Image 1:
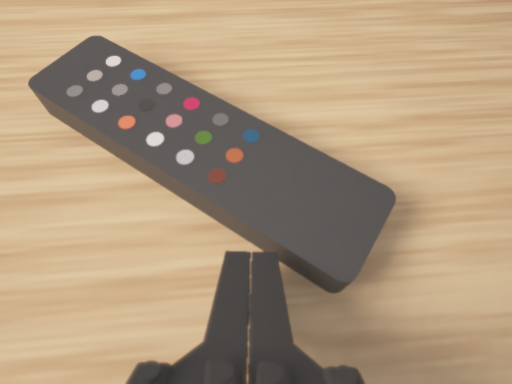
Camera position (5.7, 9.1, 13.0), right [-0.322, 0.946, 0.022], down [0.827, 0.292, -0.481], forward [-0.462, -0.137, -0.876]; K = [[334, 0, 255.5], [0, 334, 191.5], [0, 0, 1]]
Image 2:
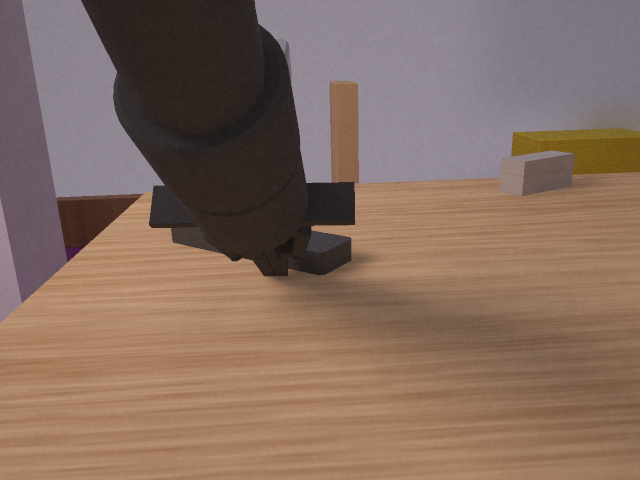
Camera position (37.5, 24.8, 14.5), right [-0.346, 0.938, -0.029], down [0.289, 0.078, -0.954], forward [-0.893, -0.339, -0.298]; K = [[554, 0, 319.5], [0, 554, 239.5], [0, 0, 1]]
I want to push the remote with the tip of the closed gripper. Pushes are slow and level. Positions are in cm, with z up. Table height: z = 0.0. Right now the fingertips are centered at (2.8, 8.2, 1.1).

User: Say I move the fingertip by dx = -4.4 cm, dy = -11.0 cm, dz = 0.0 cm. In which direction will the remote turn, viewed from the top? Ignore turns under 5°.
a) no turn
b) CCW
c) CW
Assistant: a
